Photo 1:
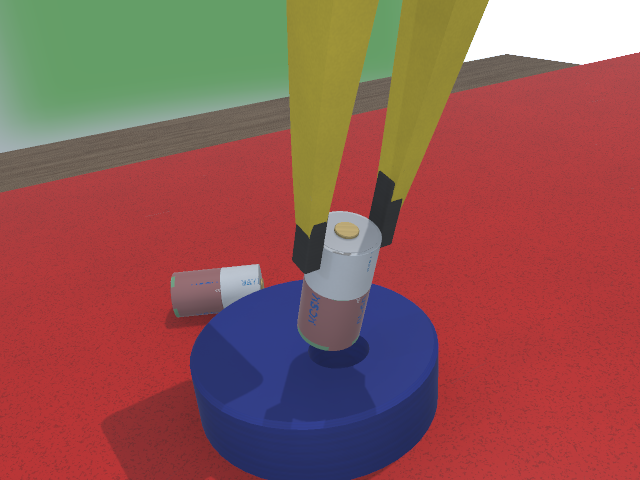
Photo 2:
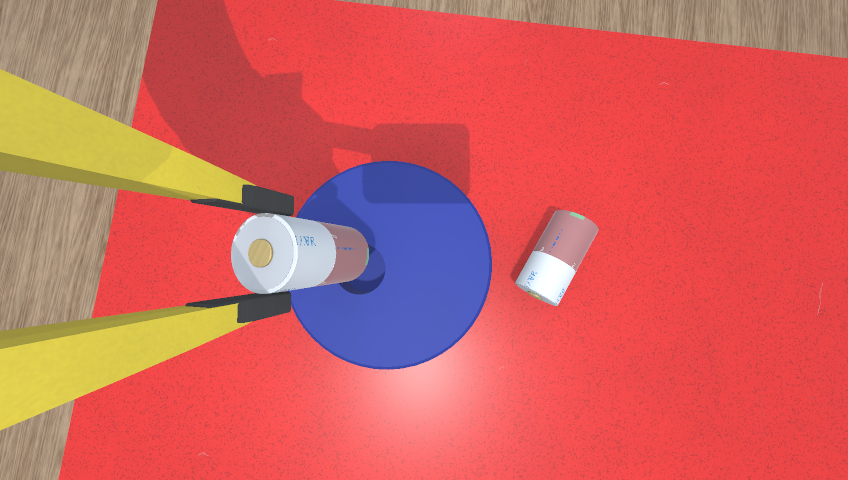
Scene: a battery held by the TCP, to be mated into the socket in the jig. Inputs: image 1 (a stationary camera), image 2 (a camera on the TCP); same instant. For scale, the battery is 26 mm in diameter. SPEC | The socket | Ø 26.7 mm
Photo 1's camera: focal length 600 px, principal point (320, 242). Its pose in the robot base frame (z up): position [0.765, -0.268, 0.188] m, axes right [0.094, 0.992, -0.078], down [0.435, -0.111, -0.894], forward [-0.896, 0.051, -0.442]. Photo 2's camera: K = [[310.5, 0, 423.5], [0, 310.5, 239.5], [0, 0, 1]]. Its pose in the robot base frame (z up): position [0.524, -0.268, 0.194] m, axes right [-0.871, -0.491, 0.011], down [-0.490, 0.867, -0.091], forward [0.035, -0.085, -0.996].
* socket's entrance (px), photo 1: (338, 349)
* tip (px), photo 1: (328, 327)
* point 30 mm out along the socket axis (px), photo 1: (333, 289)
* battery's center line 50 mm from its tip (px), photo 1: (346, 231)
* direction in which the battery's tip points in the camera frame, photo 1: [-0.12, 0.77, 0.62]
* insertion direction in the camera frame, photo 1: [0.08, 0.89, 0.44]
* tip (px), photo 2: (344, 254)
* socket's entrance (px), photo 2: (359, 268)
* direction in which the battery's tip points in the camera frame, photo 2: [0.28, 0.05, 0.96]
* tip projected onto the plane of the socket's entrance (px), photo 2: (352, 255)
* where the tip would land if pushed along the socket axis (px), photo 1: (331, 360)
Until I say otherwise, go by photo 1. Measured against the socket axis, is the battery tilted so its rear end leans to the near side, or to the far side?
near side
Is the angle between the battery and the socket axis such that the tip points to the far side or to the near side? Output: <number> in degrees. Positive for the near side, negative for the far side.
-12.9
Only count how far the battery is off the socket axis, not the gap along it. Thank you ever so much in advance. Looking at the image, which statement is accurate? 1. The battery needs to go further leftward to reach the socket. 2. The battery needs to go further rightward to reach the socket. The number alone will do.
2
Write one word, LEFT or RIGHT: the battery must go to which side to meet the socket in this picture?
RIGHT
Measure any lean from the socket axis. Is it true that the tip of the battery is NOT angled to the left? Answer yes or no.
no
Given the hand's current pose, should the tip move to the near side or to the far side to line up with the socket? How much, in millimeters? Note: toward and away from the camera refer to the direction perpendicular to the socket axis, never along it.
far side, 7 mm
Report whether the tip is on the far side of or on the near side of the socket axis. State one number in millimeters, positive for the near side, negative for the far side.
7
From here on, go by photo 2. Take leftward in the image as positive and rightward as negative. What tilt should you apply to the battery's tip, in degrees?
16.7°
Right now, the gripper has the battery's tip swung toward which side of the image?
Right
